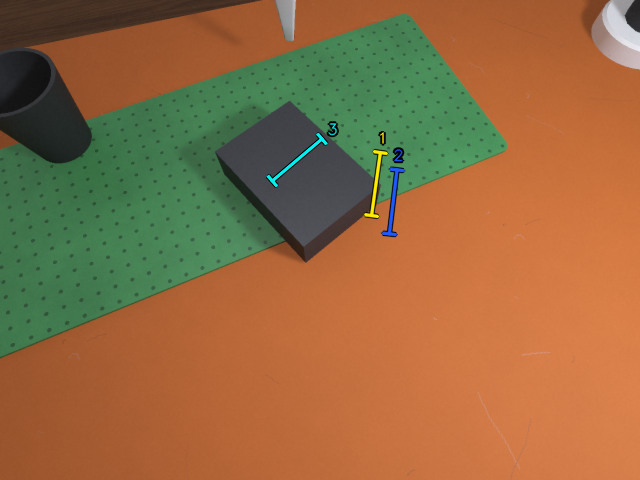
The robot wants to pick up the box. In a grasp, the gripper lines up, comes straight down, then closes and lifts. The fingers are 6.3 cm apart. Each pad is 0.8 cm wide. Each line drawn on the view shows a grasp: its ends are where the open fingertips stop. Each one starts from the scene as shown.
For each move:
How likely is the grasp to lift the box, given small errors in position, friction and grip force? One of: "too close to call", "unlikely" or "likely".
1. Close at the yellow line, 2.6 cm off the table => unlikely
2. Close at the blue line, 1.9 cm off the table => unlikely
